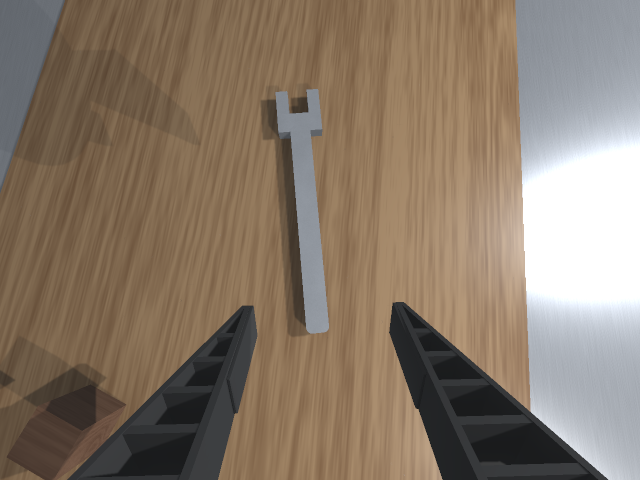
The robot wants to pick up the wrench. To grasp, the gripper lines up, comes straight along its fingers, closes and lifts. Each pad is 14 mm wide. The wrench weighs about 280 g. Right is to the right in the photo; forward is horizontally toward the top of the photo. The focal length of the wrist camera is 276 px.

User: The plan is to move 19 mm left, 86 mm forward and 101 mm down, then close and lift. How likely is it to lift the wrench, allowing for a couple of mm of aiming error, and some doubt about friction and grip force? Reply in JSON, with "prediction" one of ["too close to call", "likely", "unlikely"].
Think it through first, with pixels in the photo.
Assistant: Open fingertips: (264, 193) and (327, 192)
Their height above the table: 10 mm
Way in: clear.
The fingers overlap it by 4 mm from their tips.
Width at the pads: 15 mm
Once gripped, the pads press on it head-on.
Weight: about 280 g
Center of mass: (305, 192)
The pads can hold that.
Answer: {"prediction": "likely"}
